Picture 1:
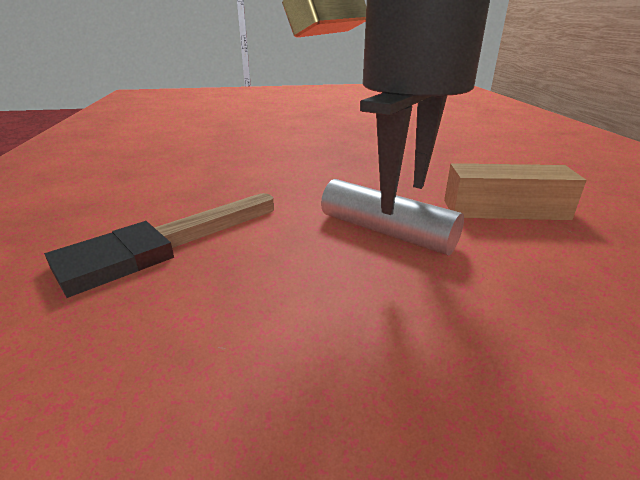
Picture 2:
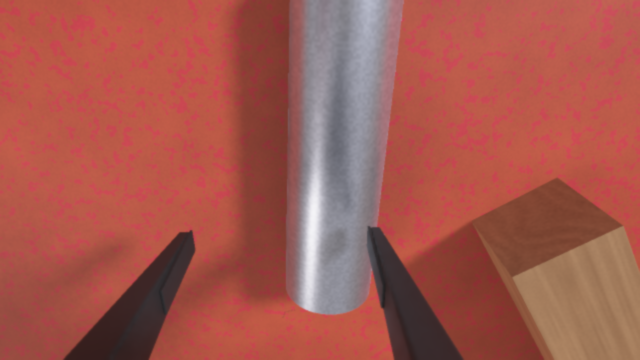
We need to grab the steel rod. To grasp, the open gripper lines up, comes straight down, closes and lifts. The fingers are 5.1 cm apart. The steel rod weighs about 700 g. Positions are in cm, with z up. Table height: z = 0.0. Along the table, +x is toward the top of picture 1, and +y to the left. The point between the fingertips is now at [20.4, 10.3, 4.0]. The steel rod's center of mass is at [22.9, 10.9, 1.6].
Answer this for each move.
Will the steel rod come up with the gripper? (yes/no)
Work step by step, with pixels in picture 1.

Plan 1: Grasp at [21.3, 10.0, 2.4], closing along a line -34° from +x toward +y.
Open fingertips: [389, 227] and [416, 202]
Their height above the table: 2.4 cm
Way in: clear.
The fingers overlap it by 0.8 cm from their tips.
They meet a corner or a slope.
That's too steep for friction to hold.
Answer: no
